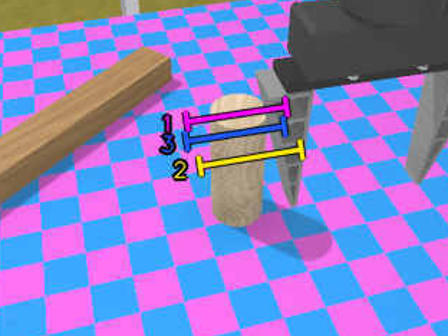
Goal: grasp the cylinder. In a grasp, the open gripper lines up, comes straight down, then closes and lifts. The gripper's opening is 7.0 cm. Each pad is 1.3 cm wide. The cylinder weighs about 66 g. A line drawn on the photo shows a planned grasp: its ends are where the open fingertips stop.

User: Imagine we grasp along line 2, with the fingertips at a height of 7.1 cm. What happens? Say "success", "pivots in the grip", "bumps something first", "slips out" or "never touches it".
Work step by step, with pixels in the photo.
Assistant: Open fingertips: (200, 166) and (301, 149)
Way in: clear.
The fingers overlap it by 2.4 cm from their tips.
They meet a corner or a slope.
That's too steep for friction to hold.
Answer: slips out
